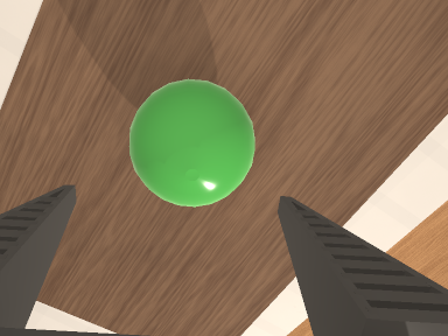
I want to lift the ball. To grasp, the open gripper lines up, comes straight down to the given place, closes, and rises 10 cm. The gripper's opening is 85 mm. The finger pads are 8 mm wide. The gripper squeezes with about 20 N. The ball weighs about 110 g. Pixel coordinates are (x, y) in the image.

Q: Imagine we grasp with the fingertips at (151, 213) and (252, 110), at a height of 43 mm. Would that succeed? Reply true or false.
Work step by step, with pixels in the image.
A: Way in: clear.
The fingers overlap it by 26 mm from their tips.
Width at the pads: 66 mm
Once gripped, the pads press on it about 15° from head-on.
Weight: about 110 g
Center of mass: (191, 141), 10 mm horizontally from the middle of where it's gripped
The pads can hold that.
Answer: true
